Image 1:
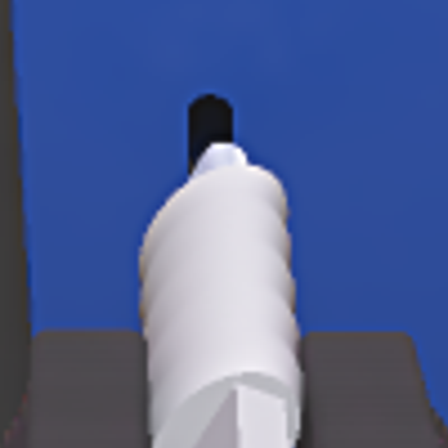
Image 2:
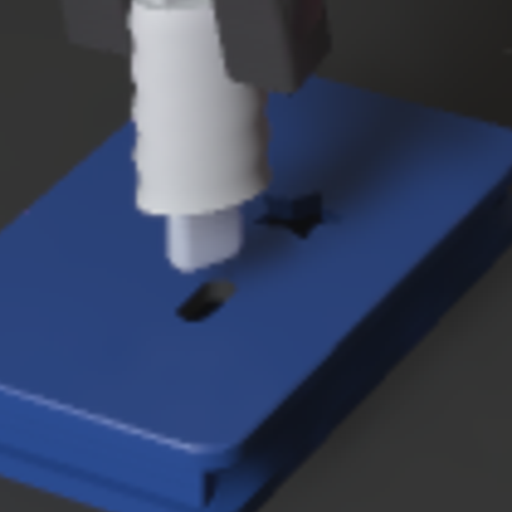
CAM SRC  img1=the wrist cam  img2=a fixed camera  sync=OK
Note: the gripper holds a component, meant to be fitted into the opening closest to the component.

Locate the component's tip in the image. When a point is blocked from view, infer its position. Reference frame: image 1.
(209, 179)
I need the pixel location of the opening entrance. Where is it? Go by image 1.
(210, 142)
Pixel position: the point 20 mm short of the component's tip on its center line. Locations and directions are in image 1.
(217, 324)
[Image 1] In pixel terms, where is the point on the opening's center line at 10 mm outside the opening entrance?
(207, 206)
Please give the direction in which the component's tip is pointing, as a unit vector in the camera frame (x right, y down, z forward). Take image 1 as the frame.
[0.02, -0.66, 0.75]
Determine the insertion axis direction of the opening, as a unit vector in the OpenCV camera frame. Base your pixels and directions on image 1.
[0.07, -0.64, 0.76]
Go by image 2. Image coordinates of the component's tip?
(206, 257)
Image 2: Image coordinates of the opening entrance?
(206, 300)
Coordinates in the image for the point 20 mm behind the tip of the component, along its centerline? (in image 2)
(201, 103)
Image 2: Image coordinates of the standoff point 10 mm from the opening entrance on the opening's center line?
(206, 227)
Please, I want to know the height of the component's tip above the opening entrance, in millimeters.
6 mm
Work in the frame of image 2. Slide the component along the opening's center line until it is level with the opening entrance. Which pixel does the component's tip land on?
(205, 300)
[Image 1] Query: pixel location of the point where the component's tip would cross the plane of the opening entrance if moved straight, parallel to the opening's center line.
(210, 142)
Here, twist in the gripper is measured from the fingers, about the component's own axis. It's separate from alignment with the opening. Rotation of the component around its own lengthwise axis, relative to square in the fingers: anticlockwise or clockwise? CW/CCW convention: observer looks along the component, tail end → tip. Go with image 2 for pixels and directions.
clockwise
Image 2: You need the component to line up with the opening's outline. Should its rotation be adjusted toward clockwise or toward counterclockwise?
It should be adjusted toward counterclockwise.
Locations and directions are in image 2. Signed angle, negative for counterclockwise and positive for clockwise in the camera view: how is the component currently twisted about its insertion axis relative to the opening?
26.2°
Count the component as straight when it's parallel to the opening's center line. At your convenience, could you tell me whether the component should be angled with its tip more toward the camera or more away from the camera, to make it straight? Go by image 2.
Away
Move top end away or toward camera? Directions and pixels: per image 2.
toward
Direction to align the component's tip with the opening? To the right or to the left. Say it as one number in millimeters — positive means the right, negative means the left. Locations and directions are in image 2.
0
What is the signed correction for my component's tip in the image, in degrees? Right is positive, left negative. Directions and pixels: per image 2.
-1.9°
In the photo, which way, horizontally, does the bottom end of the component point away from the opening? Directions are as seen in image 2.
Right
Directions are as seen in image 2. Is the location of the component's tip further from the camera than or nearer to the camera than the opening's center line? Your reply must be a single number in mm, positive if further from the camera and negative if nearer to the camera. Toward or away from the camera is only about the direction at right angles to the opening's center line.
0
